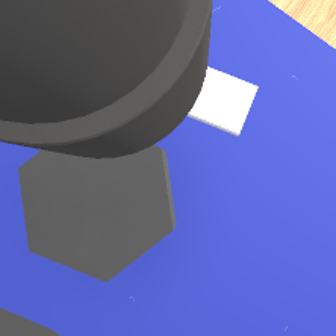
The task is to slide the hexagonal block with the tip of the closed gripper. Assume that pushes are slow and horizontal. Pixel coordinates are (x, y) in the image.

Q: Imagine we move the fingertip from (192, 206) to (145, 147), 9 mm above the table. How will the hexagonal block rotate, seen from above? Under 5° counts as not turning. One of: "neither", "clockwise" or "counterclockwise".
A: counterclockwise
